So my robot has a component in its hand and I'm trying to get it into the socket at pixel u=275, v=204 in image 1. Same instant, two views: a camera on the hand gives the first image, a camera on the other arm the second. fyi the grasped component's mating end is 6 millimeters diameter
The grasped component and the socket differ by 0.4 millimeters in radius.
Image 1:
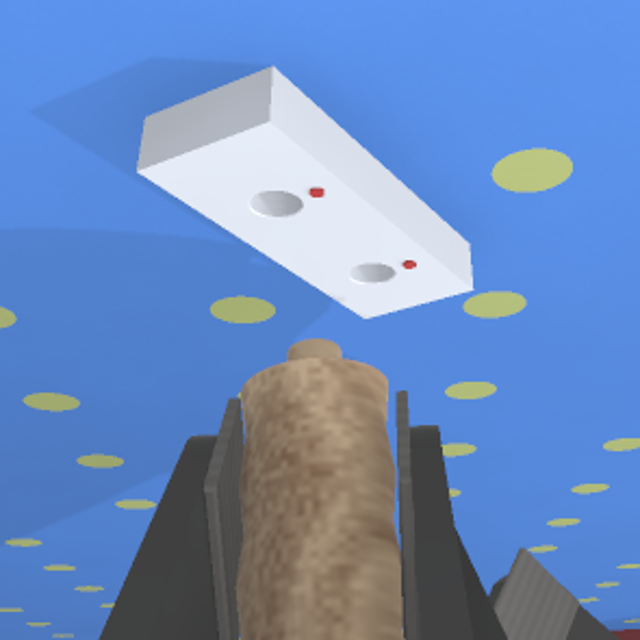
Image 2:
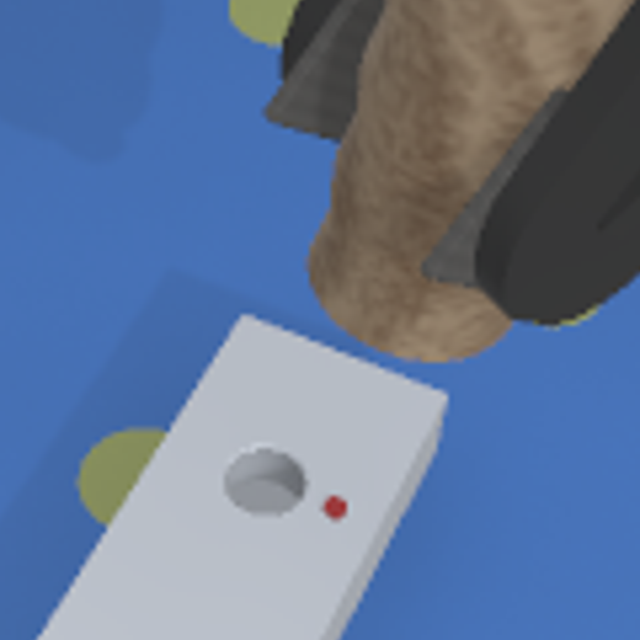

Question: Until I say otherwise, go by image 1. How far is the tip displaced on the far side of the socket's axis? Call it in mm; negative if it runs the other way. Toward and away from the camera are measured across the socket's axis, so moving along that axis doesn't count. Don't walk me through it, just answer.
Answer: -7.0
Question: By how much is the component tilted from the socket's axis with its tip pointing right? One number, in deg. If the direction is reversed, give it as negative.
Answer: -3
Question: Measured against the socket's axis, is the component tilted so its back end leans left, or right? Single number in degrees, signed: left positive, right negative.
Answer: -3
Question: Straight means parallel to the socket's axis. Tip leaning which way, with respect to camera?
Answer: Away from the camera.
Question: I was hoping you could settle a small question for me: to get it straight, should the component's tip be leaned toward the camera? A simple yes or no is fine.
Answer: Yes
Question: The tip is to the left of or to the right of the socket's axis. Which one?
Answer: Right
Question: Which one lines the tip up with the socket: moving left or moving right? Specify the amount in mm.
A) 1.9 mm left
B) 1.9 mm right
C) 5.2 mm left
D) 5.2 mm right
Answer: C
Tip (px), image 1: (314, 350)
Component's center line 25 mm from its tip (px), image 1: (321, 596)
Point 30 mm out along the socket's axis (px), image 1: (263, 437)
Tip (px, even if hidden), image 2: (399, 320)
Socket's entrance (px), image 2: (265, 480)
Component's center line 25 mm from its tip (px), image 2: (483, 73)
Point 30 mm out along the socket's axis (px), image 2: (289, 238)
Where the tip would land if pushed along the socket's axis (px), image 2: (369, 494)
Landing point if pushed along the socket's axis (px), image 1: (318, 177)
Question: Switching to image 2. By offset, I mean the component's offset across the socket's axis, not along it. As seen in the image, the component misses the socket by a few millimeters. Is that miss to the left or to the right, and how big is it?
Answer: To the right, 8.8 mm
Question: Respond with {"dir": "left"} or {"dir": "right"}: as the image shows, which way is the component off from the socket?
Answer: {"dir": "right"}
